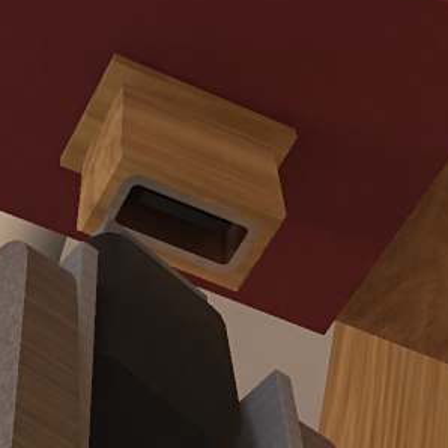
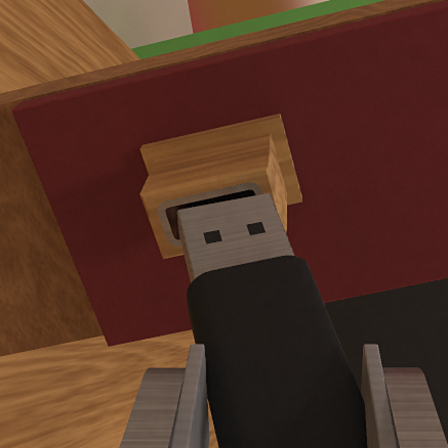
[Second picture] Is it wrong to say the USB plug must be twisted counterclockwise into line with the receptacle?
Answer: No
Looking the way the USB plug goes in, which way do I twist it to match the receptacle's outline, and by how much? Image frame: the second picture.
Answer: Counterclockwise, 13°
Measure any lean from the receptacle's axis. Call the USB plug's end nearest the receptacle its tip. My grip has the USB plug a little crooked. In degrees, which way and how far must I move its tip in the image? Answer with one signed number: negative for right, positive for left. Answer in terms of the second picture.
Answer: -20°
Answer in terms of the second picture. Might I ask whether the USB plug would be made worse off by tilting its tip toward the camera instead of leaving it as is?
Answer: Yes
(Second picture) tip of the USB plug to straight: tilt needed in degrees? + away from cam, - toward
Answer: +15°
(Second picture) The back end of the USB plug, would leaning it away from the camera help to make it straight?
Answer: No
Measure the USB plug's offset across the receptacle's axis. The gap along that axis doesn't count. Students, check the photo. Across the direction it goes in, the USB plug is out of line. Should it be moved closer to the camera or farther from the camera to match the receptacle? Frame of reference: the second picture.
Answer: Farther
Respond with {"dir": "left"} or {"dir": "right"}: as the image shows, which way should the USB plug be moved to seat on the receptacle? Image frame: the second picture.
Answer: {"dir": "left"}
